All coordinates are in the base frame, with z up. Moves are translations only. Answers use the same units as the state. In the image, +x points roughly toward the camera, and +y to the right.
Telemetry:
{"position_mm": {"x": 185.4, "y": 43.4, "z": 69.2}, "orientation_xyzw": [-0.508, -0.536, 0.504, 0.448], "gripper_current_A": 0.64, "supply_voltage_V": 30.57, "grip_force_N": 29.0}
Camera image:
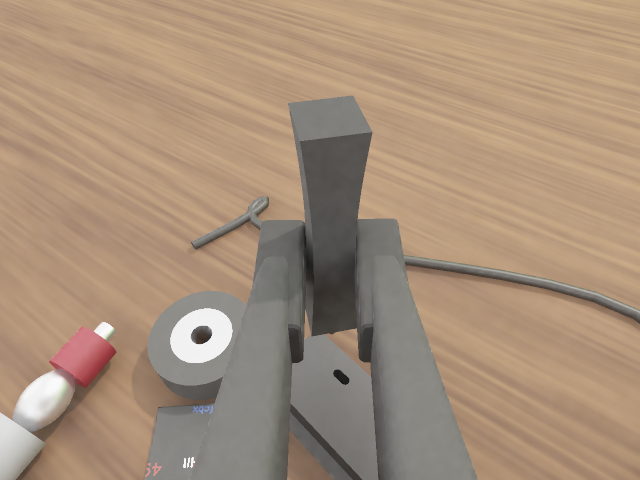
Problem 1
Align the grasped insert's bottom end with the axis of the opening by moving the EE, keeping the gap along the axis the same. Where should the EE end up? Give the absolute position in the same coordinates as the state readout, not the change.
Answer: {"x": 186.7, "y": 45.7, "z": 69.2}

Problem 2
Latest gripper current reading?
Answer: 0.64 A

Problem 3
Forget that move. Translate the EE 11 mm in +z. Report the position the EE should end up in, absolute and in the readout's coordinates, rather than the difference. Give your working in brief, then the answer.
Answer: Now at {"x": 185.4, "y": 43.4, "z": 69.2}
Move by {"x": 0.0, "y": 0.0, "z": 11.0}
x: 185.4 + 0.0 = 185.4
y: 43.4 + 0.0 = 43.4
z: 69.2 + 11.0 = 80.2
So: {"x": 185.4, "y": 43.4, "z": 80.2}
